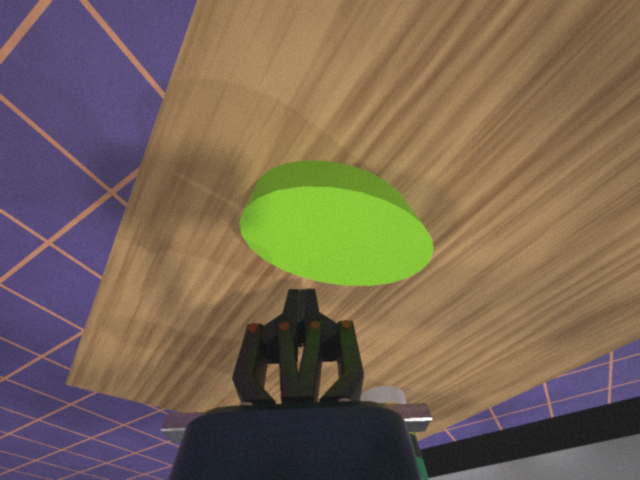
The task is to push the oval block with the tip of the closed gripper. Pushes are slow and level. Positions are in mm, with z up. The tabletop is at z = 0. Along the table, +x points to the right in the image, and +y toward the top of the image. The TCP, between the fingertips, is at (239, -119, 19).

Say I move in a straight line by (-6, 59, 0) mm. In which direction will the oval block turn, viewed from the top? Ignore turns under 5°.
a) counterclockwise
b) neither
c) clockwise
c
